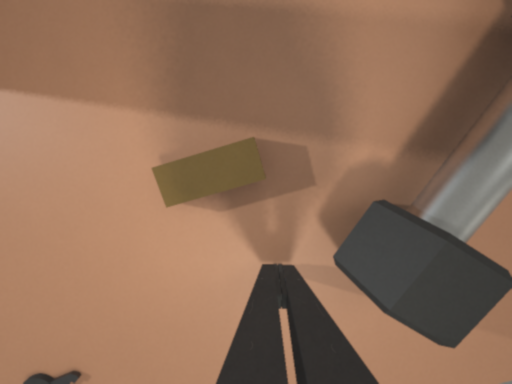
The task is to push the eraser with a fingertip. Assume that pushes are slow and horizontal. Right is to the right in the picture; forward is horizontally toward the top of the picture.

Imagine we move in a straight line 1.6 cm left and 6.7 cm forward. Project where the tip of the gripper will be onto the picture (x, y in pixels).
(247, 144)

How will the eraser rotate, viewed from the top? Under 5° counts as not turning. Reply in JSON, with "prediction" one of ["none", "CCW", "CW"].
{"prediction": "CCW"}
